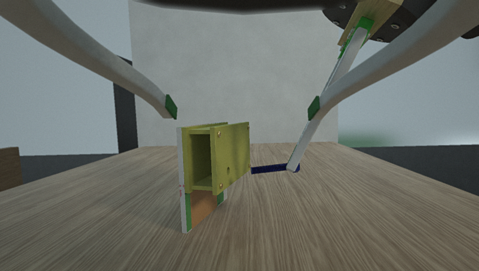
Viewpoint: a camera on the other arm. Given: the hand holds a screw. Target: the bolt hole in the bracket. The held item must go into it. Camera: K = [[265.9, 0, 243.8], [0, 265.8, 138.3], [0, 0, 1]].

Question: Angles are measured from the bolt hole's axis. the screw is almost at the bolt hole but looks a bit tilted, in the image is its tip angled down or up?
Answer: its tip is angled down.
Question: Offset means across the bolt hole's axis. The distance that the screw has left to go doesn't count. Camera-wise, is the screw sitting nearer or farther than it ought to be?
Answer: nearer
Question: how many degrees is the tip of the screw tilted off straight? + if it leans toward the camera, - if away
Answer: +24°
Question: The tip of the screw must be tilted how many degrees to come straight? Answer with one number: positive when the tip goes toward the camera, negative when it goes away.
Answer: -24°
